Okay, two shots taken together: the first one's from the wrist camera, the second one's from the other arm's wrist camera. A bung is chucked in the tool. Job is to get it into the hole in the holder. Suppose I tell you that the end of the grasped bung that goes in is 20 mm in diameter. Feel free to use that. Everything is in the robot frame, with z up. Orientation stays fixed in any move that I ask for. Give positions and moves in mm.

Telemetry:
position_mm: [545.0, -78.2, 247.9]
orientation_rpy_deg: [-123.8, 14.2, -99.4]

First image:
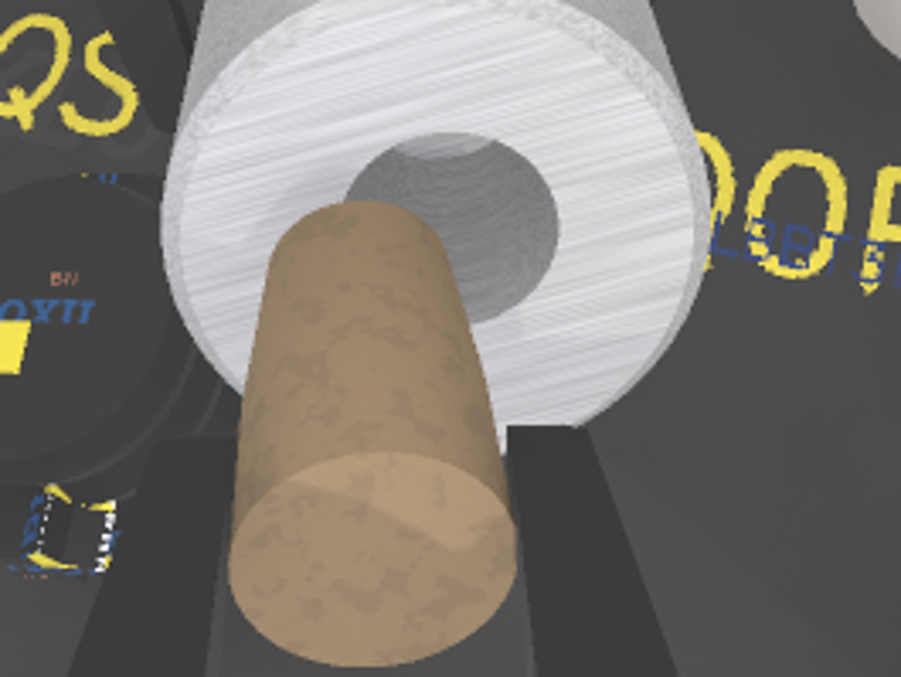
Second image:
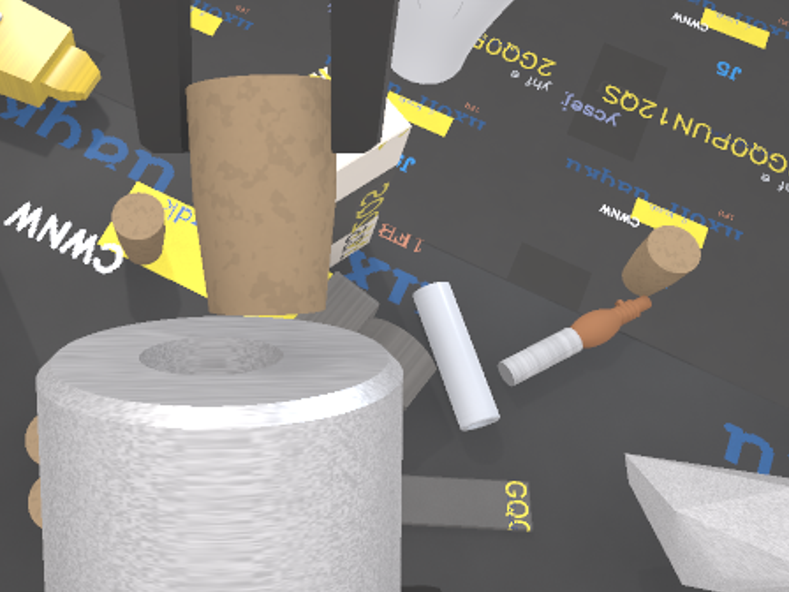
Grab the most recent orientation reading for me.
[-123.8, 14.2, -99.4]

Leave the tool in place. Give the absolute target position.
[545.0, -78.2, 247.9]
